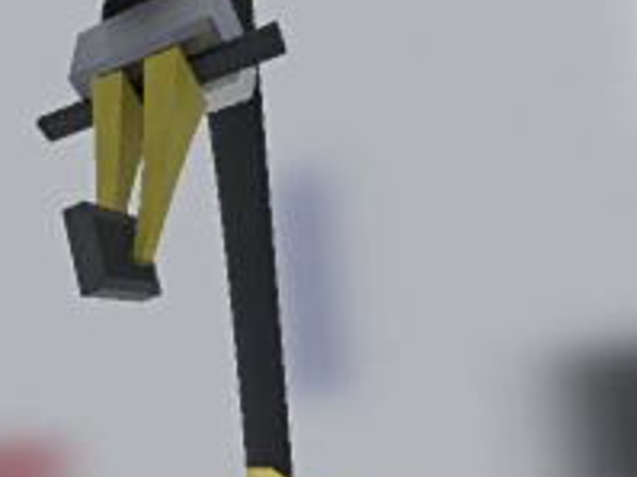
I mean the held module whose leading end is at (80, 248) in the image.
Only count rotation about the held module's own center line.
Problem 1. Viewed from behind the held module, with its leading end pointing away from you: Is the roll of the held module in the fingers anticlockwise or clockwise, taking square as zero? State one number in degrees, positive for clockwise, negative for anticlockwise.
+6.4

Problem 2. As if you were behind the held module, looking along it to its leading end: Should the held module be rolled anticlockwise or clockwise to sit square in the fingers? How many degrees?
anticlockwise, 6.4°
